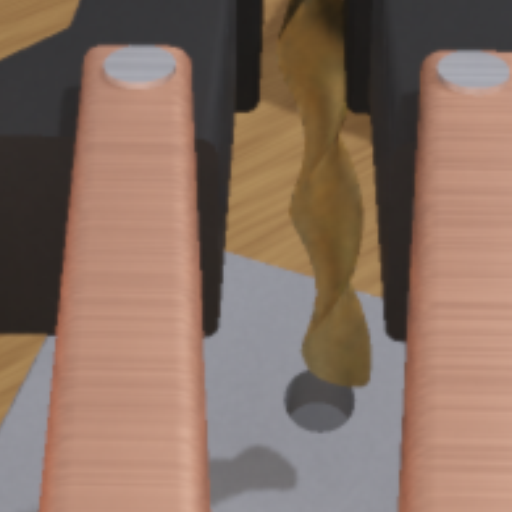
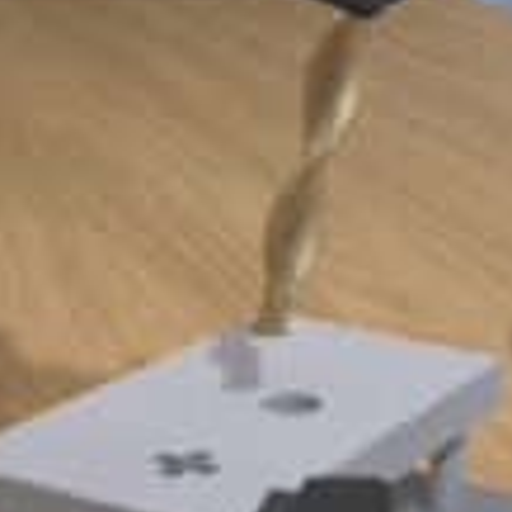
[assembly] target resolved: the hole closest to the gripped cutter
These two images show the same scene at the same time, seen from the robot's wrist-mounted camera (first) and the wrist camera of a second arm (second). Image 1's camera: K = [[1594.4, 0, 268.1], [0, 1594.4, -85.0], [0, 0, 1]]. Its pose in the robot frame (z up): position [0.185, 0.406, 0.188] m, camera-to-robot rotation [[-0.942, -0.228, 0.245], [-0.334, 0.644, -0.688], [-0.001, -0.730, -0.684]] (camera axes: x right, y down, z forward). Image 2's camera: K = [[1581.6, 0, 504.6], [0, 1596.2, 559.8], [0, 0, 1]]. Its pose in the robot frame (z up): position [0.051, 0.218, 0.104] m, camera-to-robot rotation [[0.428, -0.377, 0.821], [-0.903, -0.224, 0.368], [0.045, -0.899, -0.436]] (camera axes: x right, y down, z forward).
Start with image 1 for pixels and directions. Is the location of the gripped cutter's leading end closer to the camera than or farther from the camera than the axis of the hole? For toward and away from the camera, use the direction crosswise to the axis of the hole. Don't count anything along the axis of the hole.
Closer
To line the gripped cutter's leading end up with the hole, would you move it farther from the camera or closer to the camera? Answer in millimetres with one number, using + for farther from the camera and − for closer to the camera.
+2
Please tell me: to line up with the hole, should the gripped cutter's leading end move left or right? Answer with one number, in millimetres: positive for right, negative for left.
-2
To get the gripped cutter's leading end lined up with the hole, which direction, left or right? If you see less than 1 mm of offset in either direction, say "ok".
Left
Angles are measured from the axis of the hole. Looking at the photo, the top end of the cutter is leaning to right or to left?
left
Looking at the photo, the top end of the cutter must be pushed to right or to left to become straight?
right
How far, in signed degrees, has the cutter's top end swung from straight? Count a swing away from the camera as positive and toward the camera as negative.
+15°
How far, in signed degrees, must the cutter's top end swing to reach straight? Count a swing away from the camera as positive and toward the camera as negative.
-15°
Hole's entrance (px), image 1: (319, 400)
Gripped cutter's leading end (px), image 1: (337, 372)
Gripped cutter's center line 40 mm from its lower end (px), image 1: (314, 41)
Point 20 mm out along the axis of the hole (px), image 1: (323, 293)
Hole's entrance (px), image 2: (292, 403)
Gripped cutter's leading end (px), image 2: (268, 331)
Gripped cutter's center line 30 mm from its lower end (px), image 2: (333, 87)
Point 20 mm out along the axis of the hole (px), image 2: (289, 245)
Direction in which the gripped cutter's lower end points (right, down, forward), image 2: [-0.31, 0.88, 0.37]
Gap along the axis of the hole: 10 mm
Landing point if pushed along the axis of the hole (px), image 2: (270, 406)
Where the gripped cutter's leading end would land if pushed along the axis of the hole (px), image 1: (335, 421)
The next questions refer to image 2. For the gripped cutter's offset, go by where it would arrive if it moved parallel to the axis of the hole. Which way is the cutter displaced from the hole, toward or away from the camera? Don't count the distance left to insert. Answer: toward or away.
toward
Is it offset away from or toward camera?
Toward
